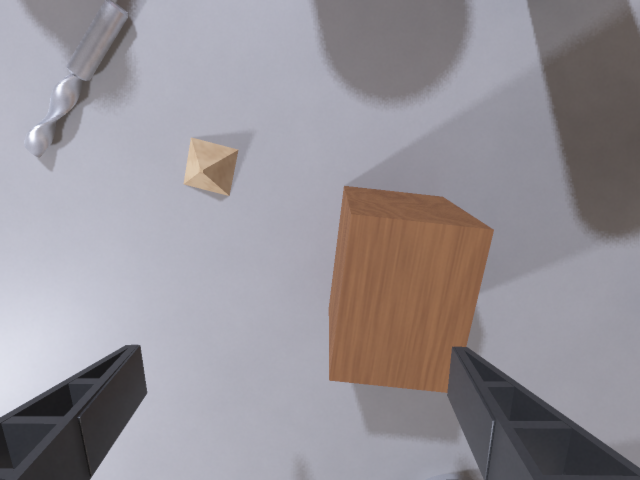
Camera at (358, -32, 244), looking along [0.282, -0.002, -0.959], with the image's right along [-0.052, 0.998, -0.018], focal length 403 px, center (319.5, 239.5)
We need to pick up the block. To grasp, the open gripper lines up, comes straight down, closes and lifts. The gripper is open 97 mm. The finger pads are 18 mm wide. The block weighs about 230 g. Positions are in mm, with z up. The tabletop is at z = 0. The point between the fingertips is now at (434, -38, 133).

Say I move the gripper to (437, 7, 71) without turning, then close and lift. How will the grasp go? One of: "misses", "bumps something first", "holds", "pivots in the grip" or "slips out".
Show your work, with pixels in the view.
Open fingertips: (298, 301) and (506, 302)
Their height above the table: 71 mm
Way in: clear.
The fingers overlap it by 8 mm from their tips.
Width at the pads: 62 mm
Once gripped, the pads press on it about 5° from head-on.
Weight: about 230 g
Center of mass: (392, 277), 1 mm horizontally from the middle of where it's gripped
The pads can hold that.
Answer: holds

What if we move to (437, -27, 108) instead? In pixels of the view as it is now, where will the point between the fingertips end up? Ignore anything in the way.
(328, 339)

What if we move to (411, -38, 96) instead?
(305, 260)

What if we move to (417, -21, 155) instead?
(359, 368)
